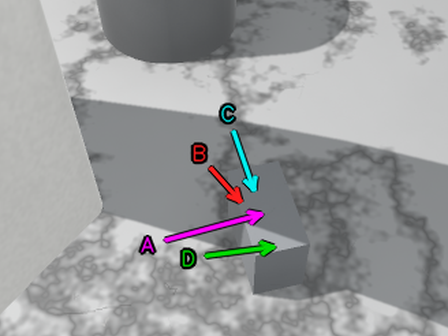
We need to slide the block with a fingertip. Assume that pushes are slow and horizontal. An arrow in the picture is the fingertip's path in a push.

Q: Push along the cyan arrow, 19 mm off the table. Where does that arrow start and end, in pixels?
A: From [233, 132] to [253, 189]

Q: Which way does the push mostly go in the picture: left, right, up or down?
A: down

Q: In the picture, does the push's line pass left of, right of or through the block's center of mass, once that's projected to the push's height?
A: Through it

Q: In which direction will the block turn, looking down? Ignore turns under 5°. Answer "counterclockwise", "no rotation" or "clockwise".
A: no rotation
